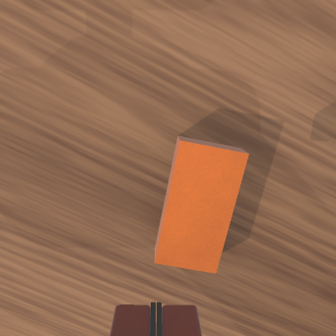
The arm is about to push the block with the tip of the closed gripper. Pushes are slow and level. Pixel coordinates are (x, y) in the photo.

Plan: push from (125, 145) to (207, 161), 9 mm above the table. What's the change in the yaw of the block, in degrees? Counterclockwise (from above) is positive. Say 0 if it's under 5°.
-39
